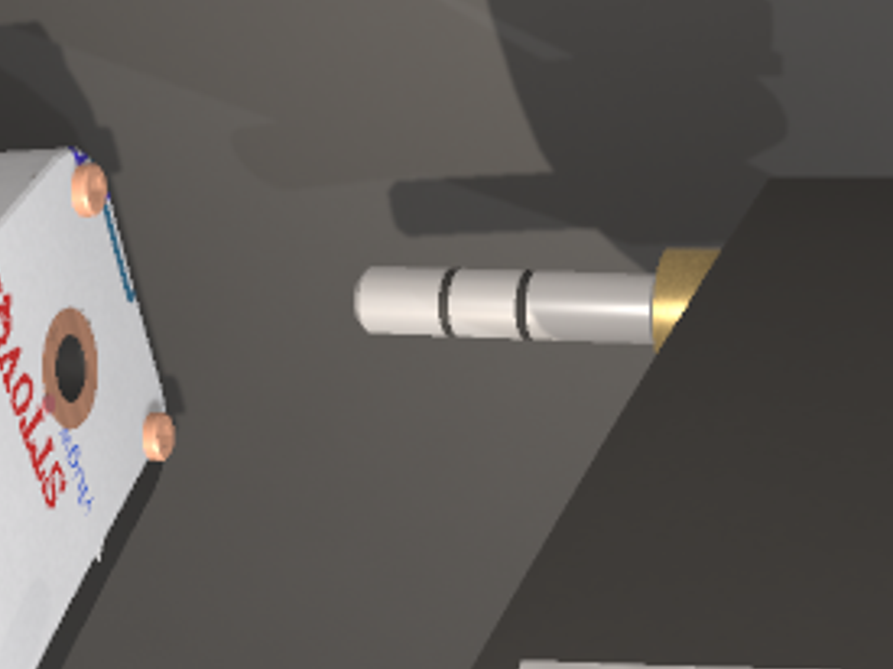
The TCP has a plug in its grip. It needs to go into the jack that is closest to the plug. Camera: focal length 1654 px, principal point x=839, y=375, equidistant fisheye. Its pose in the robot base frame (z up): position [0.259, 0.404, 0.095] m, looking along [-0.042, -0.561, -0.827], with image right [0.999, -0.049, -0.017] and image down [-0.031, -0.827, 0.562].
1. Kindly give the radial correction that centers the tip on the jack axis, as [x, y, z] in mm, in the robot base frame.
[-0.1, -4.5, 4.7]
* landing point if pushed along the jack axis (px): x=76, y=305

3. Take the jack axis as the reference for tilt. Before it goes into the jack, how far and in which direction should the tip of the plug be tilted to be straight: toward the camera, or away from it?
6° toward the camera
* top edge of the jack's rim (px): x=70, y=334
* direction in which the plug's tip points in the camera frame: [-0.99, -0.04, 0.12]
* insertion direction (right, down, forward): [-1.00, 0.01, 0.03]
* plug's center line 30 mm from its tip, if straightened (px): x=673, y=294

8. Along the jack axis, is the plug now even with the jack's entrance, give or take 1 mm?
no

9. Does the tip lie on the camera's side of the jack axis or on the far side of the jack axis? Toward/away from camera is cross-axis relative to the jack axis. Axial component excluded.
far side

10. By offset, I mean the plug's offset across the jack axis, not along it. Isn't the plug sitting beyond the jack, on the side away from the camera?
Yes

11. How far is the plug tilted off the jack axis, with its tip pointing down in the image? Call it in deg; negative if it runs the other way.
-3
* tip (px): x=363, y=299

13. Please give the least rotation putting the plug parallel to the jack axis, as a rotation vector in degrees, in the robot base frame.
[0, 6, -1]
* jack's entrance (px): x=70, y=368

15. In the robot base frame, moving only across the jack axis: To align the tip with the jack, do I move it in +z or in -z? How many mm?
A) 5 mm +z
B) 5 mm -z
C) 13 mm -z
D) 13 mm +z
A
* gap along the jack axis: 31 mm

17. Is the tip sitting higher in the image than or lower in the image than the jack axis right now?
higher
